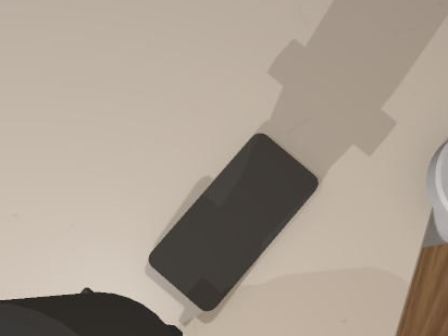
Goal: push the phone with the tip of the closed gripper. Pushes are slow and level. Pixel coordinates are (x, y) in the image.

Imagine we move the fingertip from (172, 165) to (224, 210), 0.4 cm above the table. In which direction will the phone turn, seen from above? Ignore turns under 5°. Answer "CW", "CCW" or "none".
none
